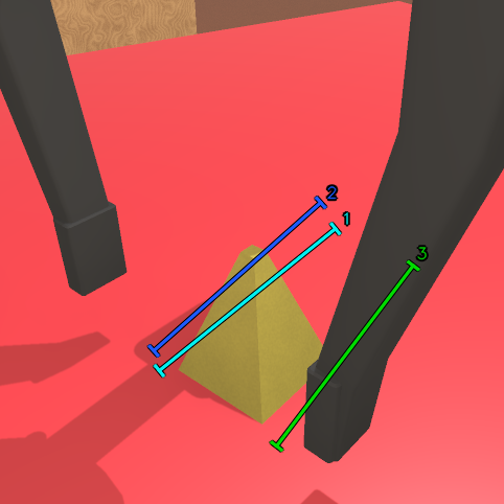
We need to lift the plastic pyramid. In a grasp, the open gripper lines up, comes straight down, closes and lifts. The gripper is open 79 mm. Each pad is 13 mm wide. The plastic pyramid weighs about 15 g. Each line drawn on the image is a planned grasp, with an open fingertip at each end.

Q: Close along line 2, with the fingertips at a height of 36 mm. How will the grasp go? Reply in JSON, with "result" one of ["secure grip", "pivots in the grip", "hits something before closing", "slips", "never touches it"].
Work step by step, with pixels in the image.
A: Open fingertips: [153, 350] and [320, 202]
Way in: clear.
The fingers overlap it by 5 mm from their tips.
Width at the pads: 7 mm
Once gripped, the pads press on it about 20° from head-on.
Weight: about 15 g
Center of mass: [254, 334], 0 mm horizontally from the middle of where it's gripped
The pads can hold that.
Answer: {"result": "secure grip"}
